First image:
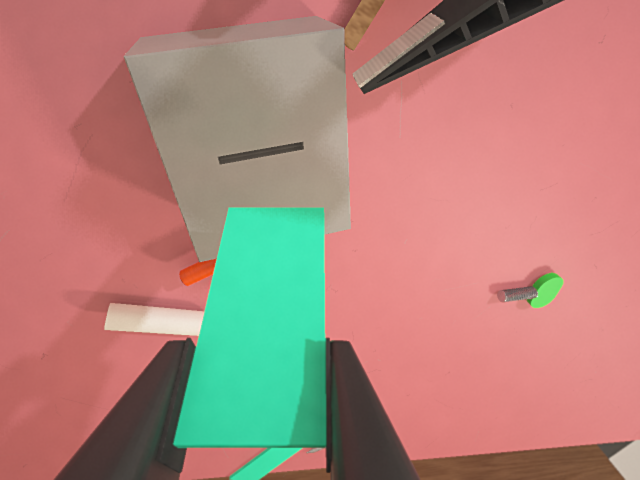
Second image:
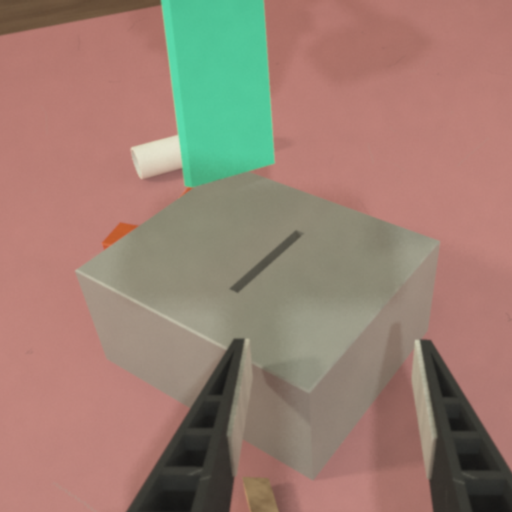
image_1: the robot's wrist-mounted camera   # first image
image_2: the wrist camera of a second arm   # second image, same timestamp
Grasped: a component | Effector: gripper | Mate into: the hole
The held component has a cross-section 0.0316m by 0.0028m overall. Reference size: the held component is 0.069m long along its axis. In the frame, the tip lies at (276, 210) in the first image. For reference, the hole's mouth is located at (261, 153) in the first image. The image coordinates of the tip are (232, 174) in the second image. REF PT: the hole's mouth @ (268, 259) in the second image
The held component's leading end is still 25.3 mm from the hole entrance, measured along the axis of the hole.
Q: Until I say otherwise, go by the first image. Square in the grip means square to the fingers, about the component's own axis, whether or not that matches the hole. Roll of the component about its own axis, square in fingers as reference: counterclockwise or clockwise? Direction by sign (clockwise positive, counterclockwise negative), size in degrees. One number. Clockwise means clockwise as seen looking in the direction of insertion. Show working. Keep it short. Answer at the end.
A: Across its tip, its midline runs from (229, 210) to (324, 210)
Square in the fingers, that would run from (229, 210) to (324, 210)
So it's rolled about 0°
Answer: 0
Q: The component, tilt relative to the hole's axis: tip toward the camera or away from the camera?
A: toward
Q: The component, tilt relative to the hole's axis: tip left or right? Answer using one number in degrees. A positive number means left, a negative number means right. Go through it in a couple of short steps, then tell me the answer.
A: Tip at (276, 210)
50 mm back along its center line: (260, 356)
If it were straight, that would be at (311, 325)
The difference has a component of 60.7 px left
At about 4.31 px/mm, that's 60.7 / 4.31 = 14.1 mm
Its back end leans asin(14.1 / 50) = 16° that way, so its tip points right
Answer: -16
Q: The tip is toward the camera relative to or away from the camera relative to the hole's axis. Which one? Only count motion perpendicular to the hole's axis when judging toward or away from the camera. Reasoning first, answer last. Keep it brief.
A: The first image: tip at (276, 210), hole at (261, 153)
The second image: tip at (232, 174), hole at (268, 259)
Let g be the gap along the axis, d the offset away from the first image's camera, and s the offset to the right in the first image
s ≈ -0.9 mm
In the first image it looks 19.1 mm out along the axis: 0.41 g + 0.91 d + 0.01 s = 19.1
In the second image it looks 23.5 mm out along the axis: 0.78 g + 0.36 d - 0.52 s = 23.5
Solving: g = 25.0 mm, d = 9.7 mm
Answer: away
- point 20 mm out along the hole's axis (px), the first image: (269, 177)
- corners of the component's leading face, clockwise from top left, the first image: (228, 207), (324, 207), (324, 212), (230, 212)
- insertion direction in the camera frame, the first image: [-0.25, -0.56, 0.79]
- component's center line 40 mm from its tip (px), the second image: (216, 11)
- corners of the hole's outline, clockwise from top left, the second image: (228, 288), (295, 229), (304, 233), (237, 293)
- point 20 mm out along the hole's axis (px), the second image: (263, 201)
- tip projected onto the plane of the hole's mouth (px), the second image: (241, 248)
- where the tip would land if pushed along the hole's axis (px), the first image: (266, 176)
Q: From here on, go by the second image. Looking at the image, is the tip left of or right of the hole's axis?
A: left
